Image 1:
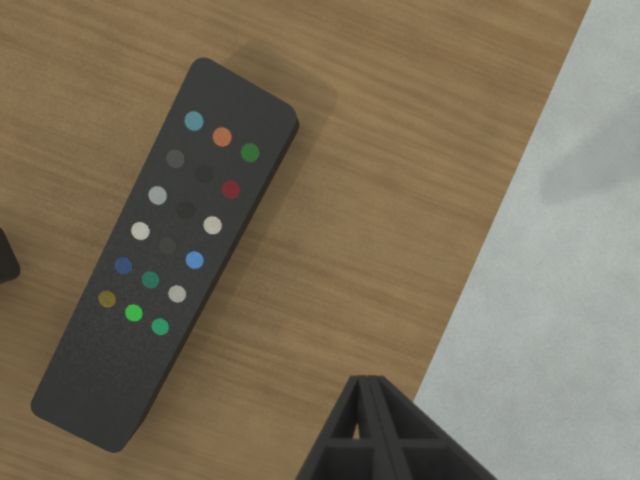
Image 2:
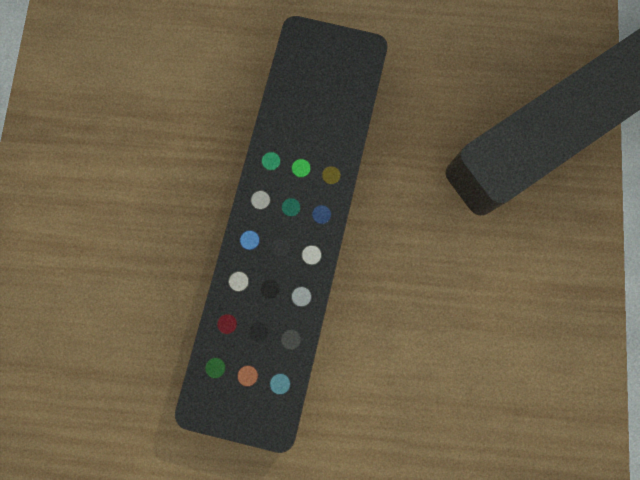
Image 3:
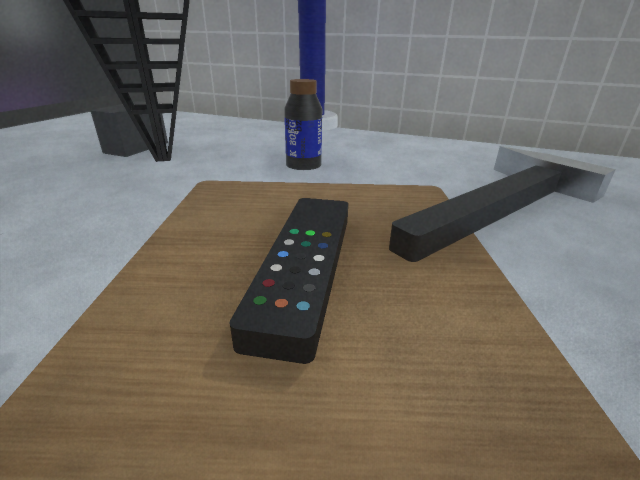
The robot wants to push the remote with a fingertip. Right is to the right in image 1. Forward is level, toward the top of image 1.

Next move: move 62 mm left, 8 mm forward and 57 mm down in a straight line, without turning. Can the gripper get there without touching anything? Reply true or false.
true
